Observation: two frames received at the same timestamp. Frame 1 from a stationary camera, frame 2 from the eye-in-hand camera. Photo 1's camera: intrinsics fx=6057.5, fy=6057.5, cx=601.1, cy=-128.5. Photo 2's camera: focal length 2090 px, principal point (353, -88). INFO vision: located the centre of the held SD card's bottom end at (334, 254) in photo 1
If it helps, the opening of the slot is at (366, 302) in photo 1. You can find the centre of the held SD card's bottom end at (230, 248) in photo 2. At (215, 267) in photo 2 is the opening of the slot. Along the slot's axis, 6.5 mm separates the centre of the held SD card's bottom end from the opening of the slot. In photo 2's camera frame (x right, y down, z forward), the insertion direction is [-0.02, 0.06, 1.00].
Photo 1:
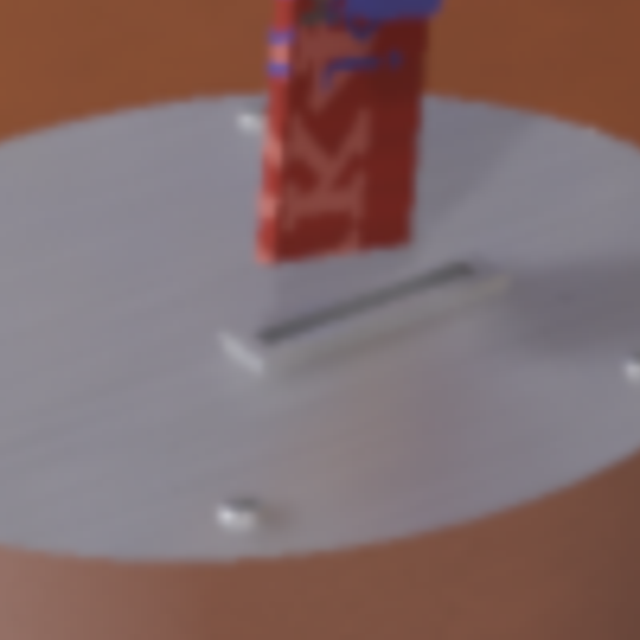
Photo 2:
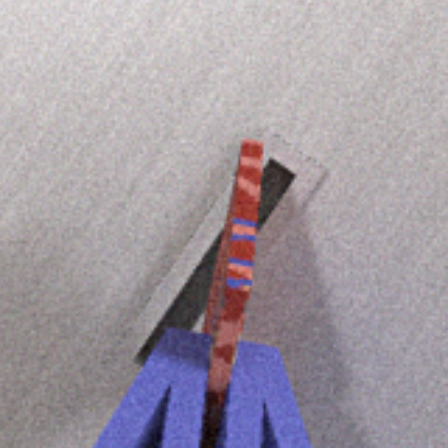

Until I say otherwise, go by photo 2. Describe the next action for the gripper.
Swing the held SD card's back end 20° up in the image, pivoting on its leading end. Roll it 22° clockwise, as seen from its back end. Shift the held SD card 1.8 mm left and 2.7 mm down in the image. Then slide it straight in.
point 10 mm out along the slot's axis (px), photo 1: (359, 213)
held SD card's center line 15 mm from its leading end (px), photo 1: (346, 106)
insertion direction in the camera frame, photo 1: [0.05, 0.92, 0.39]
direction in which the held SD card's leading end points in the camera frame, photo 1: [-0.08, 0.99, 0.09]
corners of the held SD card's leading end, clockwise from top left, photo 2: (243, 137), (264, 141), (217, 355), (197, 351)
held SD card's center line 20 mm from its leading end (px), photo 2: (219, 343)
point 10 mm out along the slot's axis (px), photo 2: (210, 279)
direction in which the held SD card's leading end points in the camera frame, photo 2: [-0.01, -0.28, 0.96]
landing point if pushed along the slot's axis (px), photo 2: (232, 241)
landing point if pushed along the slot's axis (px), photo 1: (338, 312)
